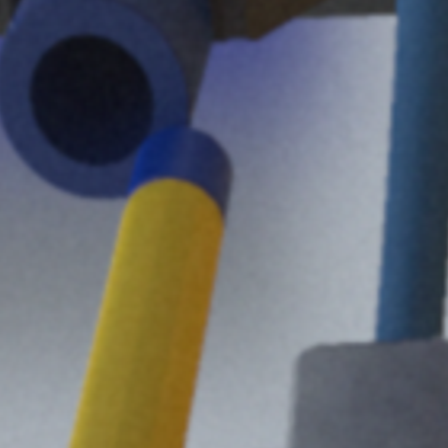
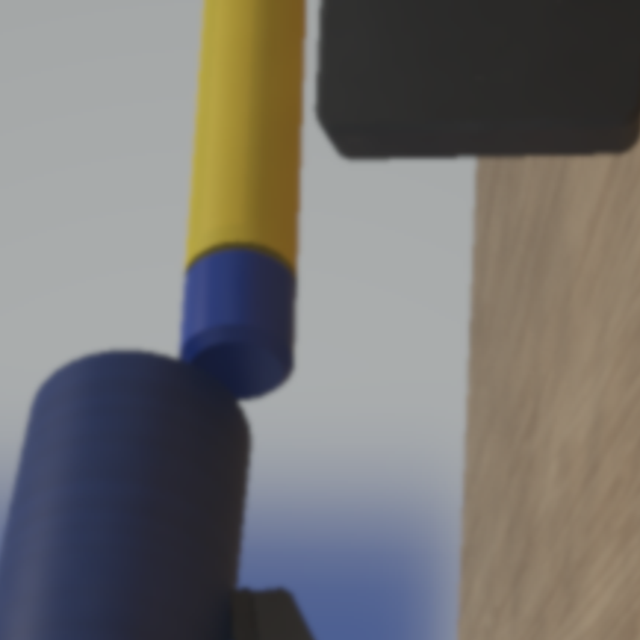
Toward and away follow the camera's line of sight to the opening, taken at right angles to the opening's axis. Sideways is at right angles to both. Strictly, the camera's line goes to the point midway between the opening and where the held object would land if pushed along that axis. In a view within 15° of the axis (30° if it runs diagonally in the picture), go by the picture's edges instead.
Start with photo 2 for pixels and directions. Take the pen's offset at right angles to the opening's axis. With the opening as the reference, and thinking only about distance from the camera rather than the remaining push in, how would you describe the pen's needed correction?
Further from the camera
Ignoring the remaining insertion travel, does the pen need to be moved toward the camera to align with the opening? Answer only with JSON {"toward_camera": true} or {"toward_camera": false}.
{"toward_camera": false}
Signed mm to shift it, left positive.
7.6 mm
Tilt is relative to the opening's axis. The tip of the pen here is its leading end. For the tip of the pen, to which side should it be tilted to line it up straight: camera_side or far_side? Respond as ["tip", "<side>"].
["tip", "camera_side"]
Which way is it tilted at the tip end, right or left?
right
